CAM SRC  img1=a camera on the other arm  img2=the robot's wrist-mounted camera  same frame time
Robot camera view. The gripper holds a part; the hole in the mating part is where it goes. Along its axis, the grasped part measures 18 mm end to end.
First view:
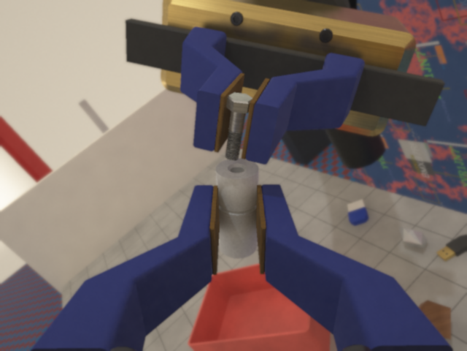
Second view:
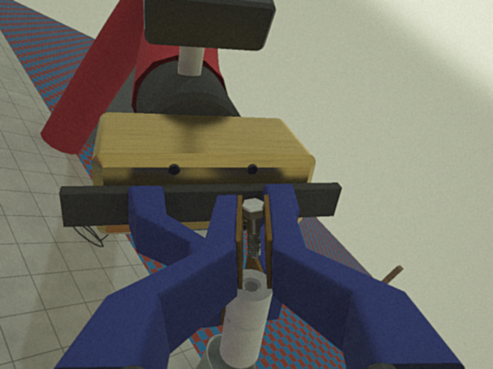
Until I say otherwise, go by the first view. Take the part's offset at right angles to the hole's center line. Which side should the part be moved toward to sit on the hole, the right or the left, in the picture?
right
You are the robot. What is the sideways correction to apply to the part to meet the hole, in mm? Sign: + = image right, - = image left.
+1.5 mm
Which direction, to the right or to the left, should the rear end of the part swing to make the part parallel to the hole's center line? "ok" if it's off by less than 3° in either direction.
left
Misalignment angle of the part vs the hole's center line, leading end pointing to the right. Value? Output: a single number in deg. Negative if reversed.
-8.4
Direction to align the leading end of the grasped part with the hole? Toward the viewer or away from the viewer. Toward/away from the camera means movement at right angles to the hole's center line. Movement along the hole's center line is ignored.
away
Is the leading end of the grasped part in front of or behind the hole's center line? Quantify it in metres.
in front, 0.0059 m
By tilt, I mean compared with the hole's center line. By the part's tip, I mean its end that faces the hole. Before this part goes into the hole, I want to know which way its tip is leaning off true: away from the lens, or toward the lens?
Away from the lens
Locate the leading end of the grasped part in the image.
x=231, y=157
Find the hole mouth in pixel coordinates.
x=237, y=168
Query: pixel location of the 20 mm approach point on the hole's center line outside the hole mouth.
x=236, y=104
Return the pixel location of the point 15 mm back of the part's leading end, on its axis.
x=239, y=107
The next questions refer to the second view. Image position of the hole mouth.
x=251, y=284
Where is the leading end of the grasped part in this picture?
x=254, y=253
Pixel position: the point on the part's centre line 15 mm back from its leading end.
x=253, y=212
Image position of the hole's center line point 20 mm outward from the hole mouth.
x=261, y=230
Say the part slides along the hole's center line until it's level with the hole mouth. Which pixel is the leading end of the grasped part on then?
x=251, y=270
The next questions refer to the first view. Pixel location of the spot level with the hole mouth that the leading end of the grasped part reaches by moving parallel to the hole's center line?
x=232, y=178
